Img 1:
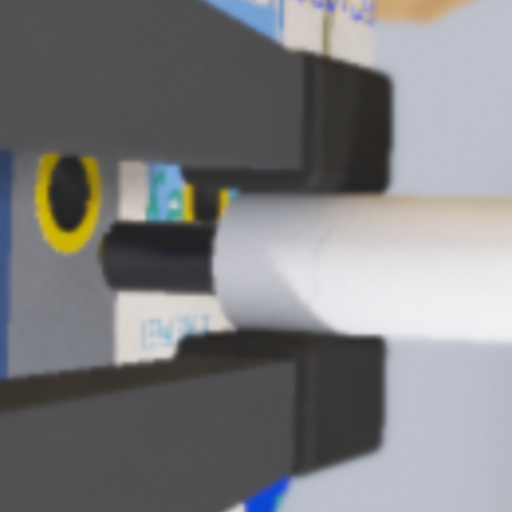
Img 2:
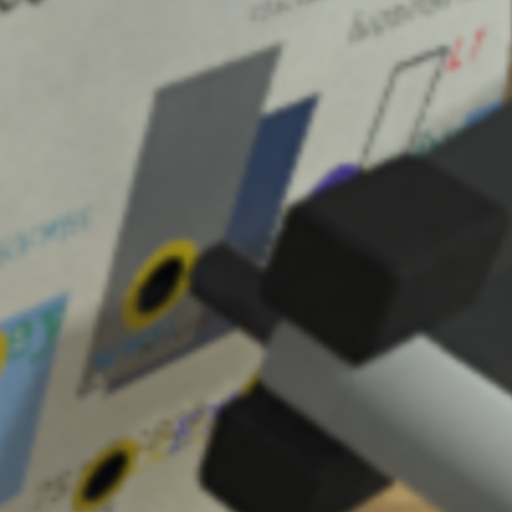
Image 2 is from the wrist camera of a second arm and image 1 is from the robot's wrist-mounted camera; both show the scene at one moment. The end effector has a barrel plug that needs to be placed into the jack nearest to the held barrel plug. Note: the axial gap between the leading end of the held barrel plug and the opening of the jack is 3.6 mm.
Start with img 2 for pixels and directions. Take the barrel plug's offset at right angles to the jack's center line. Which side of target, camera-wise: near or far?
Near.
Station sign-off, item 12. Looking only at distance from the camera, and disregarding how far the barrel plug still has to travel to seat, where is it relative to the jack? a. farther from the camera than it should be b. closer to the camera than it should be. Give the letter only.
b
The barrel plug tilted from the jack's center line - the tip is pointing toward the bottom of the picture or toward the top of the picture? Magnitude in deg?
0 degrees
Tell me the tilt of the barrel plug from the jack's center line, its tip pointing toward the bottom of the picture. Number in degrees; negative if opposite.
0
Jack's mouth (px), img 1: (69, 193)
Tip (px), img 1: (110, 255)
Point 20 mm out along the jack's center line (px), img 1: (314, 198)
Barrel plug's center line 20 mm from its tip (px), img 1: (358, 264)
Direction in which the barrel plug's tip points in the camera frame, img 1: [-0.96, -0.03, 0.28]
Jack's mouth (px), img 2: (159, 285)
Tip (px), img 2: (202, 263)
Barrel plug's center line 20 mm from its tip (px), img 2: (391, 396)
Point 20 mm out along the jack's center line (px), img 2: (338, 415)
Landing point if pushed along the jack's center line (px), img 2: (171, 241)
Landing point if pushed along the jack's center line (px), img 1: (67, 254)
